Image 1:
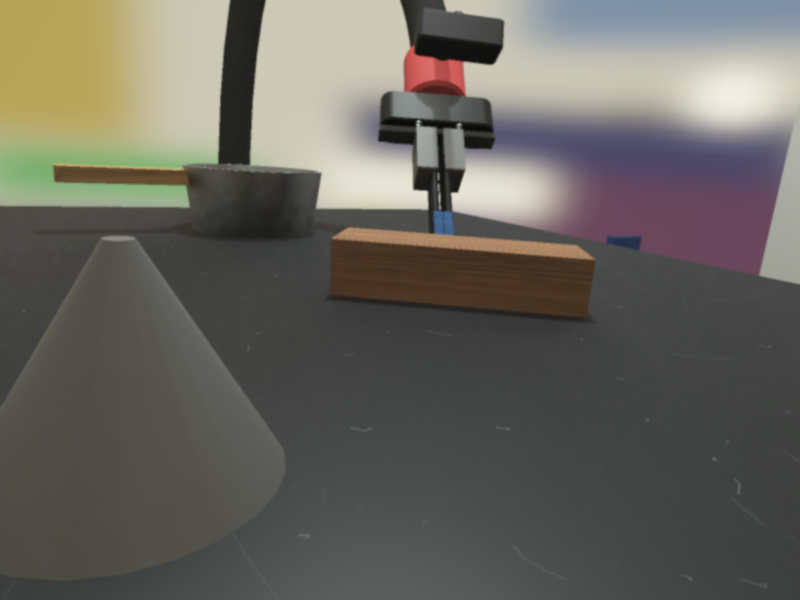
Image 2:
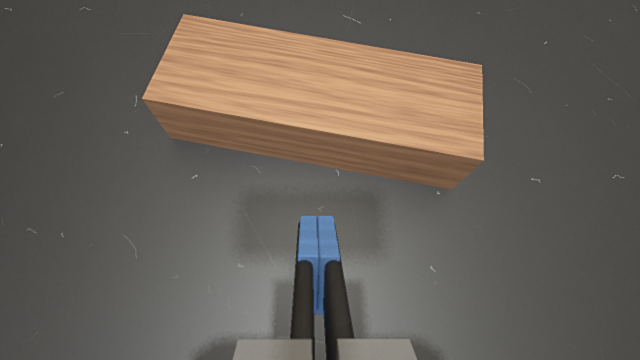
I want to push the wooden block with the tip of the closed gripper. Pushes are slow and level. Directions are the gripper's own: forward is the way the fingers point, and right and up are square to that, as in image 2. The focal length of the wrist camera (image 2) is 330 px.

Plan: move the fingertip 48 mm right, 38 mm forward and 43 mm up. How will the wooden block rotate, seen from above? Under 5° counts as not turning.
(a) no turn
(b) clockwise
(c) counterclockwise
c
